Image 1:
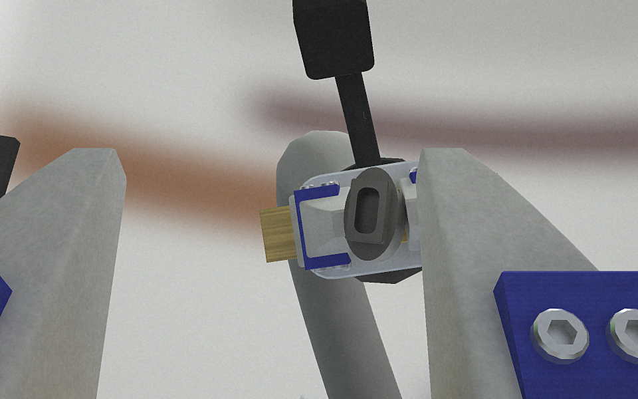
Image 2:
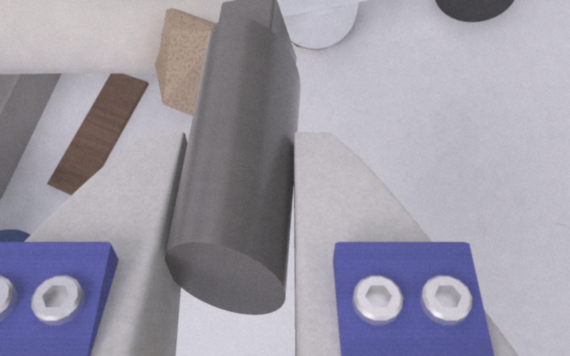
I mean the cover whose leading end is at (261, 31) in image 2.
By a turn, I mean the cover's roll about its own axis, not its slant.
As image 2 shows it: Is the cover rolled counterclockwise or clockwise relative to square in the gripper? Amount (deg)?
counterclockwise, 15 degrees
